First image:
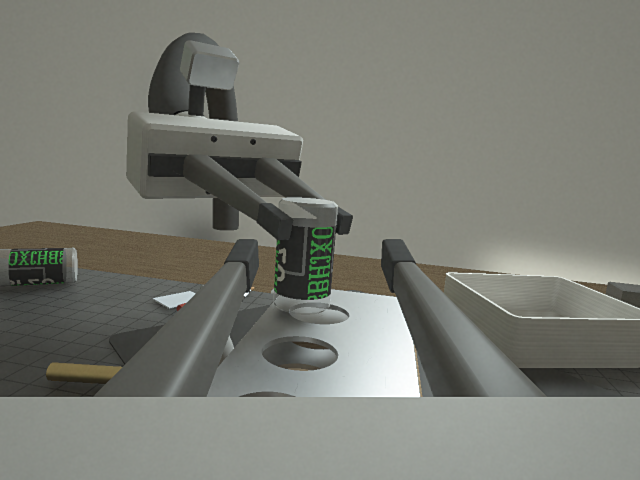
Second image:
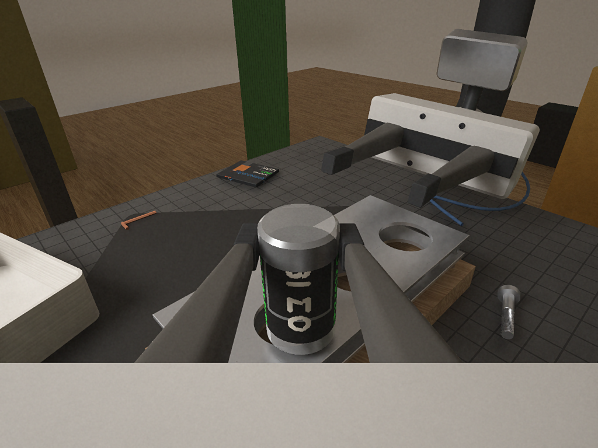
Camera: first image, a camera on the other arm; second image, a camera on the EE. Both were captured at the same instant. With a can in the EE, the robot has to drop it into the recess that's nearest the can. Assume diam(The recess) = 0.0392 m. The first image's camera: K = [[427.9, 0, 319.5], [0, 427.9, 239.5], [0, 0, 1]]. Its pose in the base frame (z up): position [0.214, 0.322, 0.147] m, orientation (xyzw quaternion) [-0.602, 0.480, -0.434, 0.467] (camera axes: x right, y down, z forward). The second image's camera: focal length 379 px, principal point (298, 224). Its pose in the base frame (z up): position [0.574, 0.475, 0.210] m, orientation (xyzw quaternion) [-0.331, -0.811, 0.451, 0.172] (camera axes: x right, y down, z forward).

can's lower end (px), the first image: (301, 305)
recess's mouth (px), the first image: (319, 312)
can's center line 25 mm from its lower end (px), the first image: (303, 268)
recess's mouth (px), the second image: (288, 319)
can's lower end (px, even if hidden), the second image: (300, 329)
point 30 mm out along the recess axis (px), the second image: (286, 278)
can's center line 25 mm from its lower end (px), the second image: (300, 294)
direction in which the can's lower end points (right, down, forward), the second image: [0.02, 0.85, 0.53]
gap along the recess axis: 2.6 mm
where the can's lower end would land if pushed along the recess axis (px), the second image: (301, 332)
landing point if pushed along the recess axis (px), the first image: (301, 309)

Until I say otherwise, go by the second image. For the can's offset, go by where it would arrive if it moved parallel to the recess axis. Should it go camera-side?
No.

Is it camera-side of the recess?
Yes.

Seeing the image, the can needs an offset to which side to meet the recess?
The left

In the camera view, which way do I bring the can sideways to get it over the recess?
To the left

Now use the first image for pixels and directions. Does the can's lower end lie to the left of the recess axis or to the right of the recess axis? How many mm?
11.8 mm left

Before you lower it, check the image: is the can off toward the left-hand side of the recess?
Yes
